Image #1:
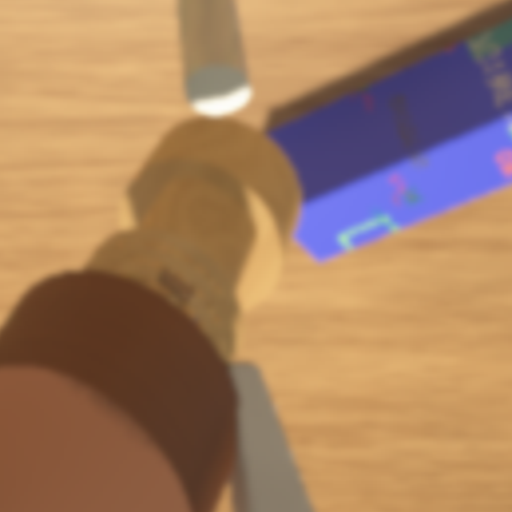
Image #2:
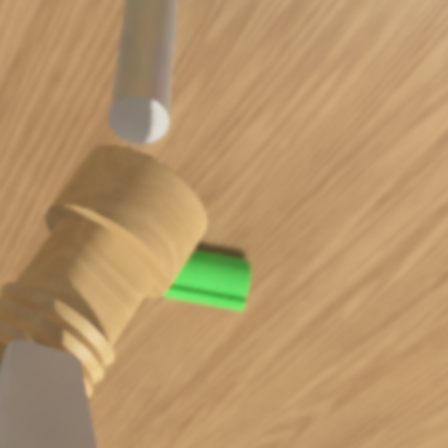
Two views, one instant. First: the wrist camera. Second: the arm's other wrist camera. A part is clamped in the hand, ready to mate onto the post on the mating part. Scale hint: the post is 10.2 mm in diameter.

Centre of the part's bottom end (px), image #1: (224, 187)
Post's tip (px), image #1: (217, 89)
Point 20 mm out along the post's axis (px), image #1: (231, 200)
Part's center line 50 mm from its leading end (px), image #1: (76, 464)
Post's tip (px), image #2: (138, 120)
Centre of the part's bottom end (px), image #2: (146, 192)
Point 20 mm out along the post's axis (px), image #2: (129, 205)
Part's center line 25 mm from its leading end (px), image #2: (61, 318)
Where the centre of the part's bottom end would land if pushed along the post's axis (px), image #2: (152, 128)
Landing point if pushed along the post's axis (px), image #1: (214, 102)

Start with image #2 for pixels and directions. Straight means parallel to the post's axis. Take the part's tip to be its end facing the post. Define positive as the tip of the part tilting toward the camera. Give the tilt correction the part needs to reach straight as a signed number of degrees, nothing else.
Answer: -15

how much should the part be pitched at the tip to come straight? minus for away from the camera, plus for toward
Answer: -15°

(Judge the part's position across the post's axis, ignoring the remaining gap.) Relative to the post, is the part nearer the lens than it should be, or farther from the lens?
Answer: Farther

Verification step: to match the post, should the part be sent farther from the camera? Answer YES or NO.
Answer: NO

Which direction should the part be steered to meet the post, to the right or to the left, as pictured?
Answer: It should be steered to the left.
